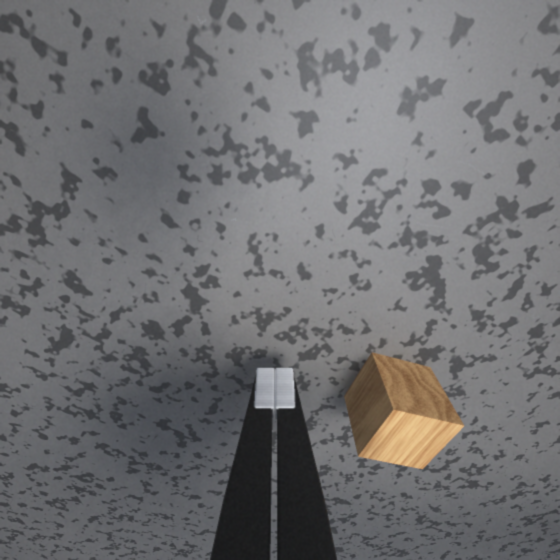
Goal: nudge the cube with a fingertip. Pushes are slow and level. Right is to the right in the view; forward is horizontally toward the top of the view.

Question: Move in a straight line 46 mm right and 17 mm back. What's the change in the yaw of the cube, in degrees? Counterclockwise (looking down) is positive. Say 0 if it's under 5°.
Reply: 0

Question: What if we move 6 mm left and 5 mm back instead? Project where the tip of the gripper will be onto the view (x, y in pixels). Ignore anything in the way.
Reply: [261, 380]

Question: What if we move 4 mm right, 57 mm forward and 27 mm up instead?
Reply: [286, 300]
